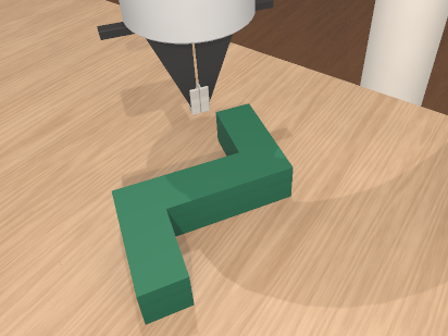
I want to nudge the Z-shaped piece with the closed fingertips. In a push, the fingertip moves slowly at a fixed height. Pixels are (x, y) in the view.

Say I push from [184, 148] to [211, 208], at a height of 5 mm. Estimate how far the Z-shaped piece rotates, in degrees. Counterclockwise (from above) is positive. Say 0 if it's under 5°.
0
